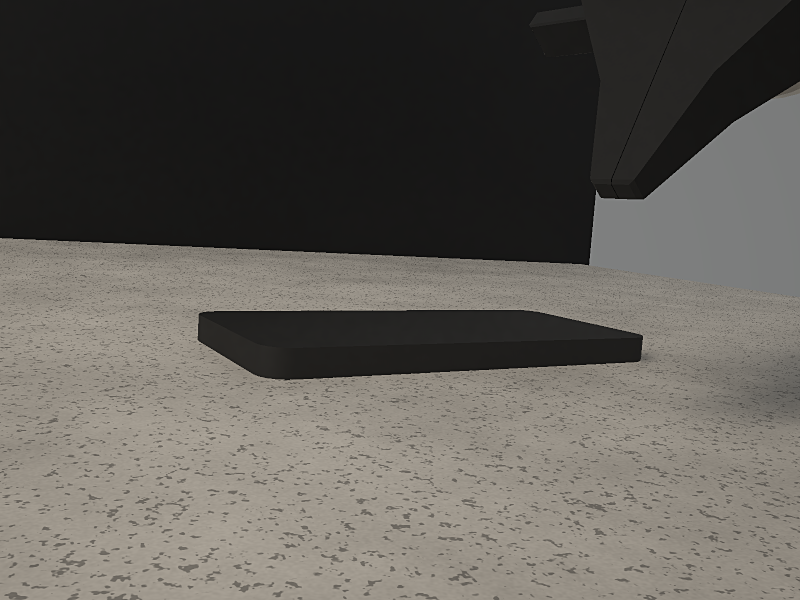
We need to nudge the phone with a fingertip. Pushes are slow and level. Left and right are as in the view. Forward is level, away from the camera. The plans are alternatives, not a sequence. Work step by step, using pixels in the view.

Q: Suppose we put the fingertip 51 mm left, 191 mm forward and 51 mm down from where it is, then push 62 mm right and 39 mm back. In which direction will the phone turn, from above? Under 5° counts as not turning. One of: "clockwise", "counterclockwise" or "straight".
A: Center of mass: (427, 337)
Path: (379, 306) to (529, 328)
Looking along the push, its line passes 53 mm left of the center of mass.
Pushing on the left turns it clockwise.
Answer: clockwise

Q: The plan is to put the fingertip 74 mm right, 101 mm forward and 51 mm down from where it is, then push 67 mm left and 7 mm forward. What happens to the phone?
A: Center of mass: (427, 337)
Path: (737, 362) to (539, 346)
Looking along the push, its line passes 2 mm left of the center of mass.
The fingertip meets that side 54° from head-on, so it slides along it, and the force ends up right of the center of mass.
That turns it counterclockwise.
Answer: It slides, and turns counterclockwise by about 10° (seen from above).

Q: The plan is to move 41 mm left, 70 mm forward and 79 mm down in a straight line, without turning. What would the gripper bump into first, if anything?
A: Path of the gripper's tip: (615, 191) to (398, 447)
Height above the table: 56 mm to -23 mm
After 79 mm, a finger hits the table at (441, 388).
Answer: The table

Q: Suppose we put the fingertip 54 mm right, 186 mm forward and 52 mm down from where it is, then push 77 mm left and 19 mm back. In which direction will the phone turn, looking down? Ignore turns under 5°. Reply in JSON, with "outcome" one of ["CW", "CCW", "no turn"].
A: Center of mass: (427, 337)
Path: (614, 325) to (446, 320)
Looking along the push, its line passes 47 mm right of the center of mass.
Pushing on the right turns it counterclockwise.
Answer: {"outcome": "CCW"}

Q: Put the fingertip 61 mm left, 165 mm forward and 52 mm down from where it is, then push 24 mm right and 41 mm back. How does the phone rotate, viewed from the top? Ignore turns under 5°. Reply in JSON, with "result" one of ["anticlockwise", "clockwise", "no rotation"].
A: Center of mass: (427, 337)
Path: (354, 313) to (411, 332)
The line of the push goes through the center of mass.
That leaves almost no lever to turn it.
Answer: {"result": "no rotation"}

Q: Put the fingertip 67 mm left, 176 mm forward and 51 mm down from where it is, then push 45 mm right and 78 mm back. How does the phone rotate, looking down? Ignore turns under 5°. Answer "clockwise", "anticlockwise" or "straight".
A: Center of mass: (427, 337)
Path: (342, 308) to (458, 346)
The line of the push goes through the center of mass.
That leaves almost no lever to turn it.
Answer: straight

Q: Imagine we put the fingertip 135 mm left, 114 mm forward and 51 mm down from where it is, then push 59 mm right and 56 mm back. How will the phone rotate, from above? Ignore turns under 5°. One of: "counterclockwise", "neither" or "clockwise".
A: Center of mass: (427, 337)
Path: (140, 318) to (282, 357)
Looking along the push, its line passes 72 mm right of the center of mass.
Pushing on the right turns it counterclockwise.
Answer: counterclockwise

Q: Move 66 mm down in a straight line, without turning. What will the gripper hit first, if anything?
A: Path of the gripper's tip: (615, 191) to (586, 492)
Height above the table: 56 mm to -10 mm
After 55 mm, a finger hits the table at (578, 444).
Answer: The table
